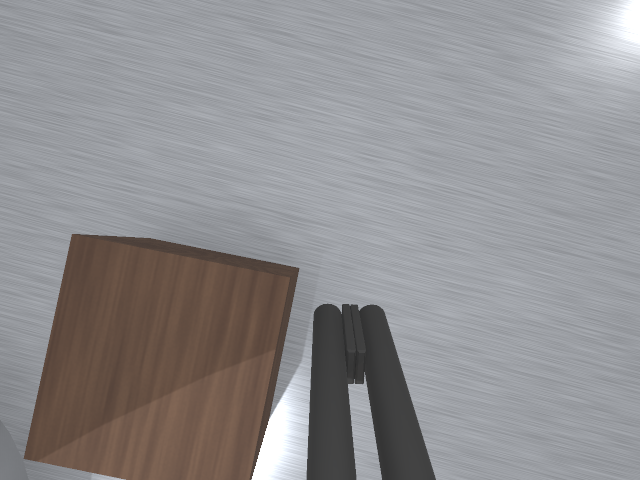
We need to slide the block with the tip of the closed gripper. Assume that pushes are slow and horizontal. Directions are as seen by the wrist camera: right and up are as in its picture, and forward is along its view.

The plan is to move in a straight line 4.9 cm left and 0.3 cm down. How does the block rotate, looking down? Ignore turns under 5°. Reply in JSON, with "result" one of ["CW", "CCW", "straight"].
{"result": "CCW"}

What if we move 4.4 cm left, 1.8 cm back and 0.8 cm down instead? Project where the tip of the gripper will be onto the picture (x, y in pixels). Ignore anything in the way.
[193, 362]

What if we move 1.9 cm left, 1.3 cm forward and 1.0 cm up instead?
[294, 281]
